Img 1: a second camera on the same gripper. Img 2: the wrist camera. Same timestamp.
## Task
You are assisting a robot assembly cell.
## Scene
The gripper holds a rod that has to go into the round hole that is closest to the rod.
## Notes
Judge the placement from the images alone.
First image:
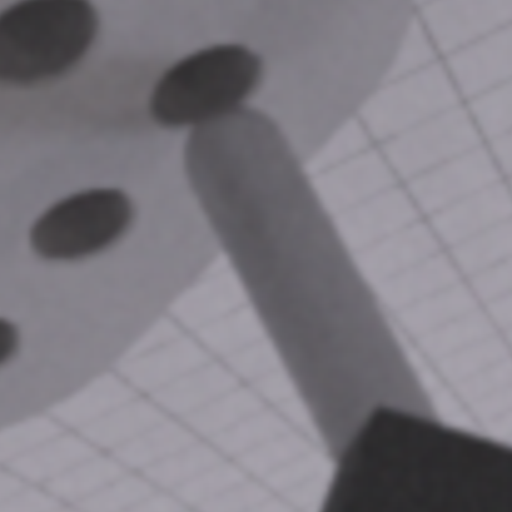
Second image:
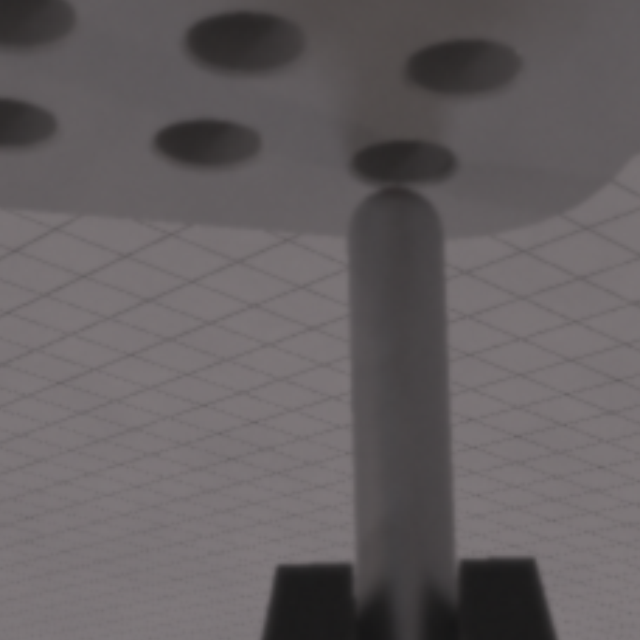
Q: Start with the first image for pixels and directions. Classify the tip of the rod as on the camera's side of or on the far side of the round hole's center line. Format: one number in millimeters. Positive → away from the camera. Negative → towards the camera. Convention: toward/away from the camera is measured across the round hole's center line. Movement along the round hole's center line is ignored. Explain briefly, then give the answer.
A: The first image: tip at (216, 119), round hole at (207, 89)
The second image: tip at (394, 192), round hole at (403, 165)
Let g be the gap along the axis, d the offset away from the first image's camera, and s the offset to the right in the first image
s ≈ -0.5 mm
In the first image it looks 2.2 mm out along the axis: 0.82 g + 0.58 d = 2.2
In the second image it looks -0.9 mm across the axis (right is positive): -0.75 d + 0.66 s = -0.9
Solving: g = 2.1 mm, d = 0.8 mm
So: 0.8
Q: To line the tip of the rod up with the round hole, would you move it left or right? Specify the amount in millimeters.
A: Right, 0.5 mm
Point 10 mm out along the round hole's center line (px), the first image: (263, 192)
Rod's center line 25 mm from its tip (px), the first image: (360, 390)
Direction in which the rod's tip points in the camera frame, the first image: [-0.44, -0.82, 0.37]
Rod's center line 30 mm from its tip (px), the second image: (405, 552)
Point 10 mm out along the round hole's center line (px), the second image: (407, 282)
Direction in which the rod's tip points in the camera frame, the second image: [-0.03, -0.98, 0.17]
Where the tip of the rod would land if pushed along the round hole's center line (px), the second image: (393, 166)
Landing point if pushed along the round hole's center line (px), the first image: (204, 97)
